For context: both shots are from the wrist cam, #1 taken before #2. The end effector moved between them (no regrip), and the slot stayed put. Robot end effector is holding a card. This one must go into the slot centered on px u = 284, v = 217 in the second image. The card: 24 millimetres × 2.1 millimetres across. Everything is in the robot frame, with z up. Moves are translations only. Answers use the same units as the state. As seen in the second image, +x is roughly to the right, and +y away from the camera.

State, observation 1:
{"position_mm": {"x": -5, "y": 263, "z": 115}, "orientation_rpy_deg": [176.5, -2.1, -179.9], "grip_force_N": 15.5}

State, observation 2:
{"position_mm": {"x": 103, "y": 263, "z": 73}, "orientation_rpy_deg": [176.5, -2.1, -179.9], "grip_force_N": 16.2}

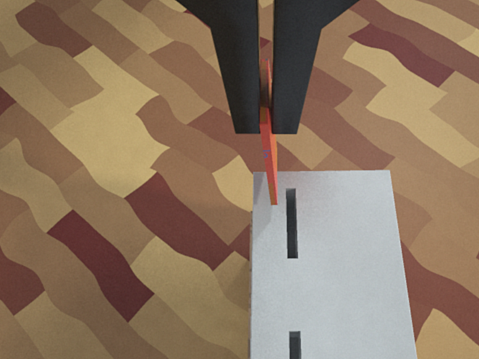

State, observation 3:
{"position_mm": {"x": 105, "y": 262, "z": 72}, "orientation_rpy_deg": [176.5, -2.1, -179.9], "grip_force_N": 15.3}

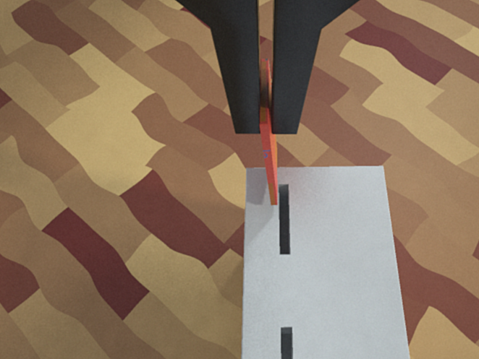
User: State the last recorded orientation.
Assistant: [176.5, -2.1, -179.9]

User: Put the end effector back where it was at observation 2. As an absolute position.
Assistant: {"x": 103, "y": 263, "z": 73}
